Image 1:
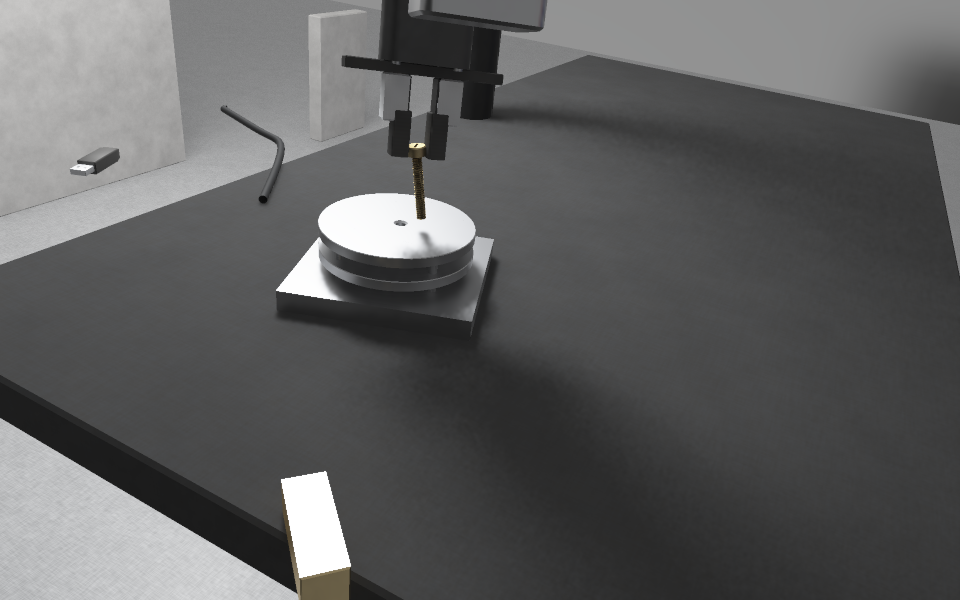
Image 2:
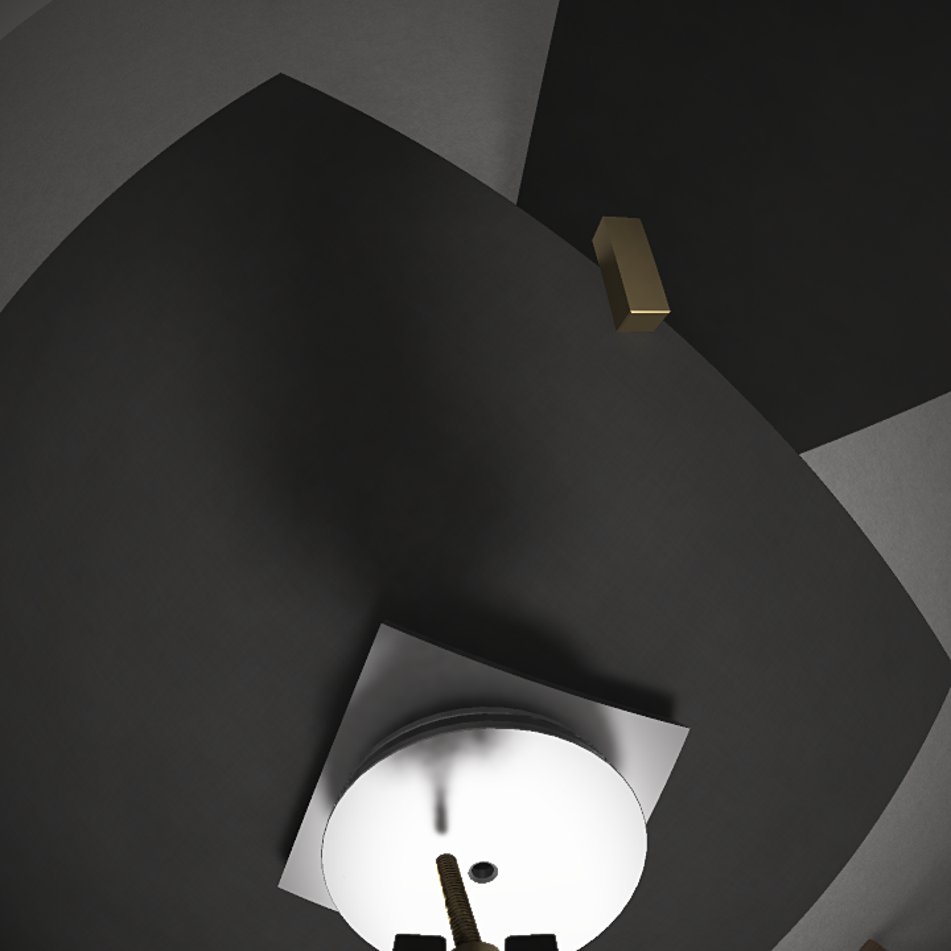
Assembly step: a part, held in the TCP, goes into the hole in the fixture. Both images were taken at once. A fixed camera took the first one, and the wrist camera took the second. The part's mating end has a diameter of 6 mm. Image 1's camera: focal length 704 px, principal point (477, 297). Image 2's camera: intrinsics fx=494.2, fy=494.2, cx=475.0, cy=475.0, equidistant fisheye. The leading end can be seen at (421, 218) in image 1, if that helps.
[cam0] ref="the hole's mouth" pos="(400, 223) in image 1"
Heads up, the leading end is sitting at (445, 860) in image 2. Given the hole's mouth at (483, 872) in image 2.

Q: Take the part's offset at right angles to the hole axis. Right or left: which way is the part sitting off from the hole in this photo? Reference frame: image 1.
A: right
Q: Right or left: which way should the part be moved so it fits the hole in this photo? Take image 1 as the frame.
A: left
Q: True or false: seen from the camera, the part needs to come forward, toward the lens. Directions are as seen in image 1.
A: False
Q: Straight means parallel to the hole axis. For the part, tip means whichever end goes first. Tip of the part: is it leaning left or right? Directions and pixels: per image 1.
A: Right.
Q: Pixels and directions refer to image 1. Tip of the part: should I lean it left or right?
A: Left.
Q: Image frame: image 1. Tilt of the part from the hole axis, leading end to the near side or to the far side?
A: Near side
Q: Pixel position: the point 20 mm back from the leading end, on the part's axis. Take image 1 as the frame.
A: (419, 186)
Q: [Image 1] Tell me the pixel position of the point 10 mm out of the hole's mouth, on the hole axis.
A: (401, 207)
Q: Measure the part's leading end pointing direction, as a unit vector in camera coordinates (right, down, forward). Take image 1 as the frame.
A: [0.03, 0.88, 0.48]
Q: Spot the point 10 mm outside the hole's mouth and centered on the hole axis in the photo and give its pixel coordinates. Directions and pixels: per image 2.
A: (486, 891)
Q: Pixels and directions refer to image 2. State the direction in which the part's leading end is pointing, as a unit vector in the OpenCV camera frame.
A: [-0.19, 0.14, 0.97]
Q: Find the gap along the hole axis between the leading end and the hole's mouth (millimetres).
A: 7.5
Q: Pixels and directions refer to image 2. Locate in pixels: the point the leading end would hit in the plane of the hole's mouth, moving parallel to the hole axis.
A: (445, 847)
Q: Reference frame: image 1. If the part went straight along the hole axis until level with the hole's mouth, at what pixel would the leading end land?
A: (420, 229)
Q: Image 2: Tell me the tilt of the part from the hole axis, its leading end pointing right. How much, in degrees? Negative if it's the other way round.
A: -7
